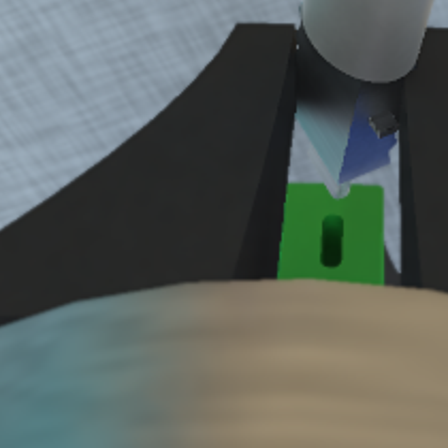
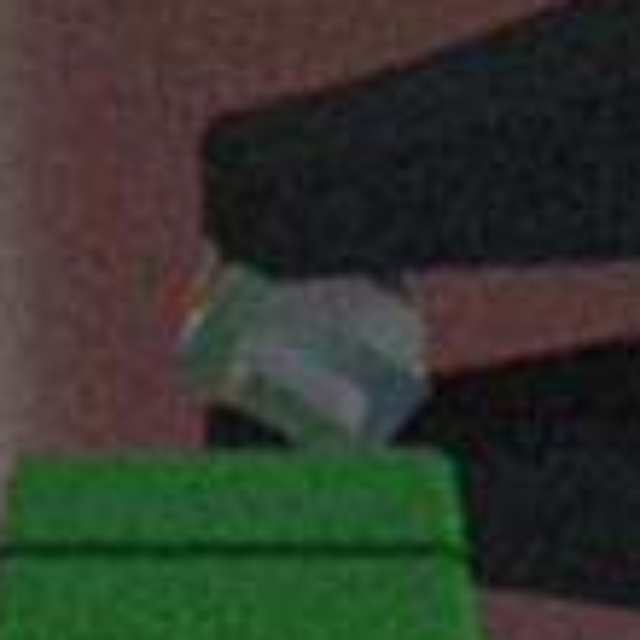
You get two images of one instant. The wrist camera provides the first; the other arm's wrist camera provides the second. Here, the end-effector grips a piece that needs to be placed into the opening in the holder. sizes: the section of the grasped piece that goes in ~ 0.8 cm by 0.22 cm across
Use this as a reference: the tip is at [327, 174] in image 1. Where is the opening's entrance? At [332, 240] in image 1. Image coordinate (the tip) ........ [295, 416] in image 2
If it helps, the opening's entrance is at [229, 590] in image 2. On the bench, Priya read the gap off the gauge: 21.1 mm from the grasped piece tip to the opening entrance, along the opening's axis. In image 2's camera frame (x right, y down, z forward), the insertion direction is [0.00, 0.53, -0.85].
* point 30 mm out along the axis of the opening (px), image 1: [329, 108]
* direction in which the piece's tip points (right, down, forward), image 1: [-0.14, 0.65, 0.75]
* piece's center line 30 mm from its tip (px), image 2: [309, 296]
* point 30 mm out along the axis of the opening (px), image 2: [233, 360]
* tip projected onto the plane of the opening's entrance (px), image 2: [301, 587]
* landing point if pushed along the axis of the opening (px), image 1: [329, 261]

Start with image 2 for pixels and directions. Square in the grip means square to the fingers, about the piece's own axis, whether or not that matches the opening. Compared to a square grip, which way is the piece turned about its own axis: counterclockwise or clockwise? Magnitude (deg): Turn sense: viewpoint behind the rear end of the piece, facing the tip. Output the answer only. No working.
counterclockwise, 31 deg

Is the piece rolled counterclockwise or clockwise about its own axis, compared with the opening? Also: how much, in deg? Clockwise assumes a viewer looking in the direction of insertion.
counterclockwise, 32 deg

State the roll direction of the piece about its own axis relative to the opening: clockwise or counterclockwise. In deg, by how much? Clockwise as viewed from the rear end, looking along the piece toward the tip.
counterclockwise, 32 deg

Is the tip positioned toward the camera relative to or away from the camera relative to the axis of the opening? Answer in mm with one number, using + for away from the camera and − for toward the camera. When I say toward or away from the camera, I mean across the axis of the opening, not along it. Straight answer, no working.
0

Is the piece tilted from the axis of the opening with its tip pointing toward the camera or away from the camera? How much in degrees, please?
toward, 8 deg

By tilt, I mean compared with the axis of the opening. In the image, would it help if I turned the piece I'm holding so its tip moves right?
Yes

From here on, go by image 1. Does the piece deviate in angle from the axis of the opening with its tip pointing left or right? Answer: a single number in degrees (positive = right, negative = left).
-7

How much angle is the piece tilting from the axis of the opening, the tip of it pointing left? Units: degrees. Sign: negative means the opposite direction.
7
